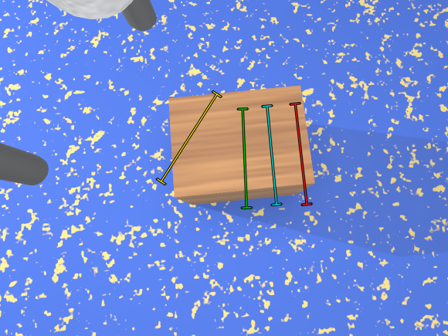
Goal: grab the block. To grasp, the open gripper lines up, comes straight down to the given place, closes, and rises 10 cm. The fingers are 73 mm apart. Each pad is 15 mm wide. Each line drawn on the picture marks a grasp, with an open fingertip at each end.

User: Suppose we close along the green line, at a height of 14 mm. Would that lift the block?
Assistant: Yes
